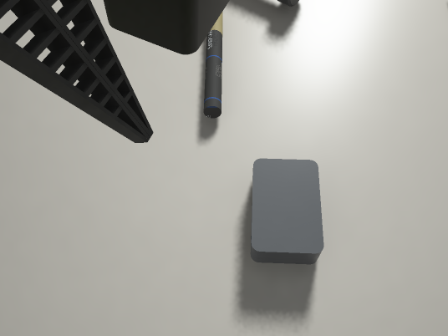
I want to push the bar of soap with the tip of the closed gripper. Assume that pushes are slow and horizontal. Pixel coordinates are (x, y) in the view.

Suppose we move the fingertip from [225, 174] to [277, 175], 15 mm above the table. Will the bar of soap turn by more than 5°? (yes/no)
yes
